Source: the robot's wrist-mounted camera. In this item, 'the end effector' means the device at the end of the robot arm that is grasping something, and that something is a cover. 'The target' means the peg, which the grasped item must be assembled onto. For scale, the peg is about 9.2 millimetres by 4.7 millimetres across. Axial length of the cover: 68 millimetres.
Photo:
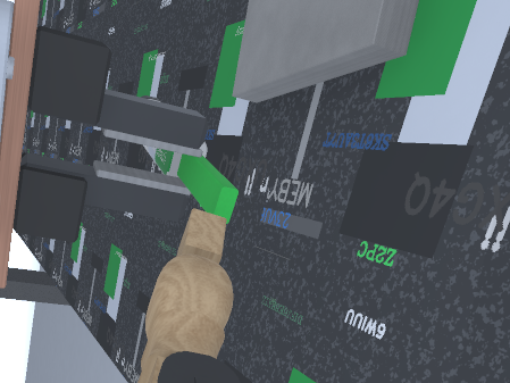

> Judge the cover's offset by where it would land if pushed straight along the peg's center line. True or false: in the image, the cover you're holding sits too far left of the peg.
True
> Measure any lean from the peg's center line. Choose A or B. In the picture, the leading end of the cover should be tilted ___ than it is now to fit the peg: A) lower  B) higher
A
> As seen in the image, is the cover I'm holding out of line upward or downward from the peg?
downward
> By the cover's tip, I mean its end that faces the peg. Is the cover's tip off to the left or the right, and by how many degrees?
The right, 19°
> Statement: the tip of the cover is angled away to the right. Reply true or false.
true
